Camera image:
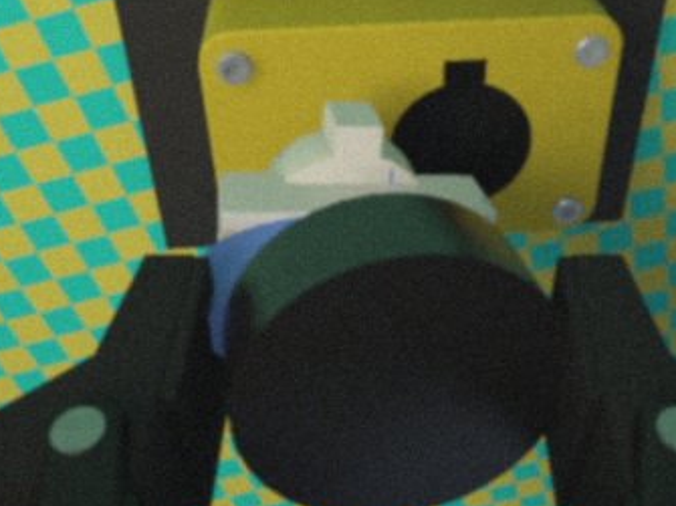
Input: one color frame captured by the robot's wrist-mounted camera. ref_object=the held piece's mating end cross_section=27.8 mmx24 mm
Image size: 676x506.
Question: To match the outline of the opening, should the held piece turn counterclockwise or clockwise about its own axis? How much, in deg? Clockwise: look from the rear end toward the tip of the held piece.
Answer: Counterclockwise, 8°

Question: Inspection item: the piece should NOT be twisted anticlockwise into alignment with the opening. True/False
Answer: False
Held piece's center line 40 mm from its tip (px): (388, 345)

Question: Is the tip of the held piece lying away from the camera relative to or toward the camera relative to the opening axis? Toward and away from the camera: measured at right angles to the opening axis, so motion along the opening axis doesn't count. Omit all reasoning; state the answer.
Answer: Toward

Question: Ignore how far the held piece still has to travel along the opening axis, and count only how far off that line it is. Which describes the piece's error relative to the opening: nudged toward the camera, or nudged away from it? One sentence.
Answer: It's nudged toward the camera.
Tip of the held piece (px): (333, 187)
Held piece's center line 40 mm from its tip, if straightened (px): (347, 381)
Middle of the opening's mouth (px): (460, 147)
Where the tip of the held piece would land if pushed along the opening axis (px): (329, 142)

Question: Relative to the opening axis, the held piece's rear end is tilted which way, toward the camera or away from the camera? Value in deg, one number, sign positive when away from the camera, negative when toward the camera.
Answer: -6

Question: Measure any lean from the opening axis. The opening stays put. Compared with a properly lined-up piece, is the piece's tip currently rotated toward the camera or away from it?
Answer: The tip is rotated 6° away from the camera.

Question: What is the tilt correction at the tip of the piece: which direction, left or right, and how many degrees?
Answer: Right, 8°

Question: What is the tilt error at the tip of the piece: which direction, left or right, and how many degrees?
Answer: Left, 8°
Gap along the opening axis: 13.6 mm
